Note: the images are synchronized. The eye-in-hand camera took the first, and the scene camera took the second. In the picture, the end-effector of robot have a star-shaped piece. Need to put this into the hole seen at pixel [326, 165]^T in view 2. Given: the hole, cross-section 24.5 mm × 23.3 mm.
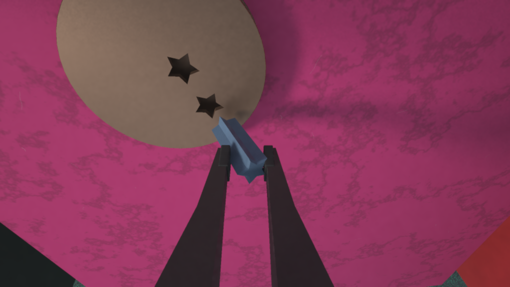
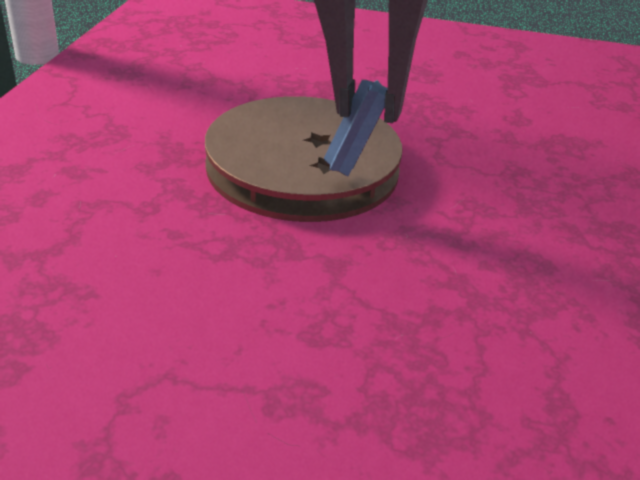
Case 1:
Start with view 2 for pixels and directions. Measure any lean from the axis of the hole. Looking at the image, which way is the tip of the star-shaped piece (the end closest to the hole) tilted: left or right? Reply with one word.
left
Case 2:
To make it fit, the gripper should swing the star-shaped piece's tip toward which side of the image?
Right
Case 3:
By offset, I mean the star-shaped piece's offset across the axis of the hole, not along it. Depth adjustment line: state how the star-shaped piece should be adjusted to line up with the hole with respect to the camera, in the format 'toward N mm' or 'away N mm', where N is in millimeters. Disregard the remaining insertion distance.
away 17 mm
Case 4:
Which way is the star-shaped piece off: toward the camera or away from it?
Toward the camera, 17 mm.
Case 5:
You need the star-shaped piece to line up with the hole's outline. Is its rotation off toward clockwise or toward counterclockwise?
It's off toward clockwise.
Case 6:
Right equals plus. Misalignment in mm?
8 mm
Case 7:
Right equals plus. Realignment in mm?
-8 mm
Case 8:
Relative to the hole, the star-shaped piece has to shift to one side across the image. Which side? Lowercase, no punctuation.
left
